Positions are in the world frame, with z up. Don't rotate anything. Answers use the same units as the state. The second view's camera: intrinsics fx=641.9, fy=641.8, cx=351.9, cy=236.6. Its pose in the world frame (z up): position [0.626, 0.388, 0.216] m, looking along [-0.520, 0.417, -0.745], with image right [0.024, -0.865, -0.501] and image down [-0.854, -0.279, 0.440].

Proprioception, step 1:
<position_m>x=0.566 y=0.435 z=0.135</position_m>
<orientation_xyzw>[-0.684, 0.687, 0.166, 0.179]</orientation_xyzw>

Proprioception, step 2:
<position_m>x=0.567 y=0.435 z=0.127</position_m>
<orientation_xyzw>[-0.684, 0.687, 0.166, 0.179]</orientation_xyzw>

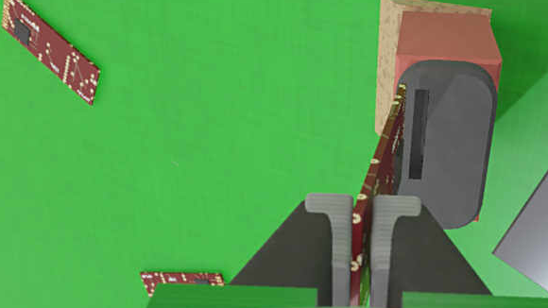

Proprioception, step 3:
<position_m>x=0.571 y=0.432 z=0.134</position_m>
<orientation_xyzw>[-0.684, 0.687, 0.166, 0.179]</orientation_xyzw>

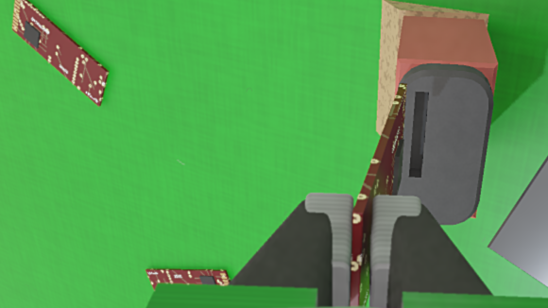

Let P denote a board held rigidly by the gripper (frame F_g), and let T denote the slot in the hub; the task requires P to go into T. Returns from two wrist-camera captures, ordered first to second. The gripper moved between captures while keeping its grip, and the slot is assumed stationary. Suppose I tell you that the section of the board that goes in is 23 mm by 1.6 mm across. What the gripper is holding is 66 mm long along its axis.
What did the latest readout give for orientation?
[-0.684, 0.687, 0.166, 0.179]
